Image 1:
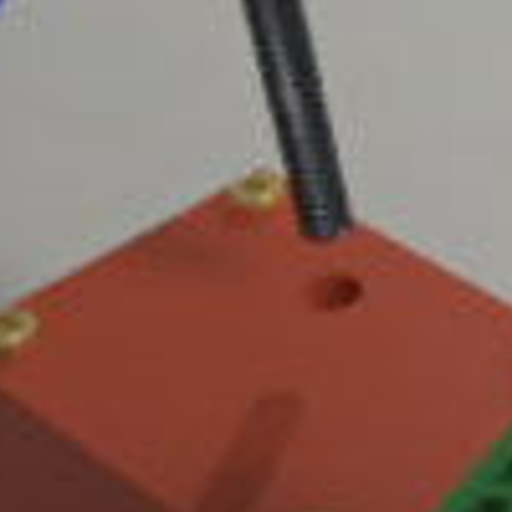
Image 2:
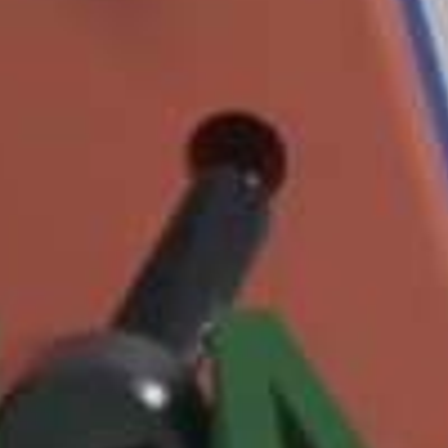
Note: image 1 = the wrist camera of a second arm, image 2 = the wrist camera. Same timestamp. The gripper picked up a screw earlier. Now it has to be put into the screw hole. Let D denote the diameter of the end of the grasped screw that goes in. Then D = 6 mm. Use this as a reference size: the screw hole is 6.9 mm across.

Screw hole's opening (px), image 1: (331, 292)
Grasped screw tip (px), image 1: (326, 225)
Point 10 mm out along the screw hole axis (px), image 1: (321, 218)
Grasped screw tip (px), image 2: (228, 211)
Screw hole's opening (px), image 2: (235, 161)
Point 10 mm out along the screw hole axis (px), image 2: (227, 196)
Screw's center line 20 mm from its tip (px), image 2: (171, 316)
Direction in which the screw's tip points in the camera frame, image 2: [0.20, -0.22, 0.95]
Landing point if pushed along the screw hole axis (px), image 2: (235, 177)
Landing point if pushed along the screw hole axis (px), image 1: (336, 296)

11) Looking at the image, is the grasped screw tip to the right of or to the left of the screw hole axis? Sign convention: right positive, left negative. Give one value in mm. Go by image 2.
0.0

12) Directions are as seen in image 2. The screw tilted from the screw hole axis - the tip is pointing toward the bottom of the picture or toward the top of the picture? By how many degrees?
5° up

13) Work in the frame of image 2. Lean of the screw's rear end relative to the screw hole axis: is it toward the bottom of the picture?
Yes

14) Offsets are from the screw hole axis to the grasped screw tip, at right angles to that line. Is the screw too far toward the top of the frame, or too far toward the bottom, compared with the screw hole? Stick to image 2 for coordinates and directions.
Too far toward the bottom

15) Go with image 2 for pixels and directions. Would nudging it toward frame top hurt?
No

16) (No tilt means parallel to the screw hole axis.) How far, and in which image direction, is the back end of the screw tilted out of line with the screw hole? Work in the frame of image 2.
6° to the left

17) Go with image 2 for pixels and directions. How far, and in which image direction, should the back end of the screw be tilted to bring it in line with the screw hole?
6° to the right
